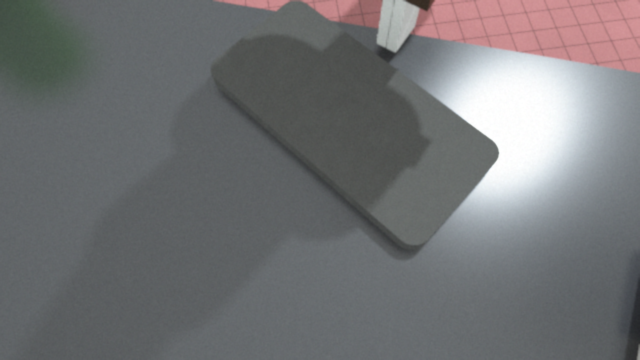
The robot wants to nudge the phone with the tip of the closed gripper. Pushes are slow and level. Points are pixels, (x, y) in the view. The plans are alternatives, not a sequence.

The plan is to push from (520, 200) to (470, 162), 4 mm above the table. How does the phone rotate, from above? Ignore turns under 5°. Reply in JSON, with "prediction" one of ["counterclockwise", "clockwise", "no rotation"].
{"prediction": "no rotation"}

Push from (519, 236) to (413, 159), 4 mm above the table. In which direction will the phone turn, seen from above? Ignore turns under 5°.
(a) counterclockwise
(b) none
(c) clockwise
b

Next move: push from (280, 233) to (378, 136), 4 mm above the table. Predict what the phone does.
It slides, and turns counterclockwise by about 25° (seen from above).
